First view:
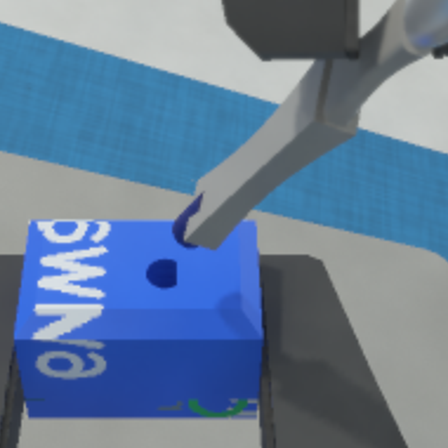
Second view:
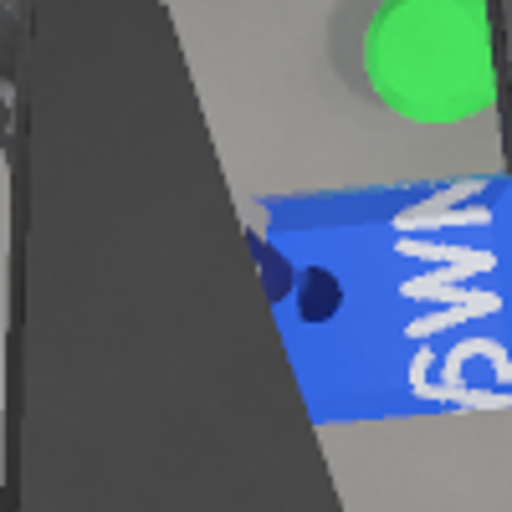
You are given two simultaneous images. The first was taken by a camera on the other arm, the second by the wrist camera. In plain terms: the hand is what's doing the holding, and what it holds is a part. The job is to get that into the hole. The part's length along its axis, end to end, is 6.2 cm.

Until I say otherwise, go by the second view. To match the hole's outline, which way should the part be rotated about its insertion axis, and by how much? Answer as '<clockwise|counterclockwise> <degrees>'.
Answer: counterclockwise 9.3

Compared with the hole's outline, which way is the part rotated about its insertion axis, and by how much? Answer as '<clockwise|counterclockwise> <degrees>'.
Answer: clockwise 9.3

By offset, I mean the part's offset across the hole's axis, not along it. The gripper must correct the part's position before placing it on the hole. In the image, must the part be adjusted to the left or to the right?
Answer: To the right

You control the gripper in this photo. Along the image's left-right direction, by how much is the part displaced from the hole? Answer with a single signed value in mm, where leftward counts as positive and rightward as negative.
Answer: +2.7 mm

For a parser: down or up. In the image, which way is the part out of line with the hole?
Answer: up

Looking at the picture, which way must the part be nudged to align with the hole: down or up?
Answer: Down

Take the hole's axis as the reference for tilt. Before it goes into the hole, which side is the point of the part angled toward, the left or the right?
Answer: It's angled toward the right.

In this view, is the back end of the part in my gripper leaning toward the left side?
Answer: Yes

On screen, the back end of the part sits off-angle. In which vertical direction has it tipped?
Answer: Up
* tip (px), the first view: x=189, y=231
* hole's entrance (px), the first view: x=165, y=273
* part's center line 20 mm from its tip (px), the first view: x=261, y=164
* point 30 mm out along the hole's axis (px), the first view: x=159, y=49
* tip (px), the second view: x=271, y=280
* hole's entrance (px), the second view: x=314, y=294
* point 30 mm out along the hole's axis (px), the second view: x=304, y=333
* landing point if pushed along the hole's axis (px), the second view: x=275, y=271
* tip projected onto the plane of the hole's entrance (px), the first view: x=189, y=287

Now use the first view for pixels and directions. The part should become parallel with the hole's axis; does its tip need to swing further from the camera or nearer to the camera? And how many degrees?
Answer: 25.1 degrees nearer

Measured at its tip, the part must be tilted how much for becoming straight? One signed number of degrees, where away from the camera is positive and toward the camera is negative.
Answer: -25.1°

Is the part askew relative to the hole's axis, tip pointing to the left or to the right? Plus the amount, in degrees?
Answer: 16.6 degrees left

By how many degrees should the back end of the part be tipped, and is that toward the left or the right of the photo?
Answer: 16.6°, toward the left.
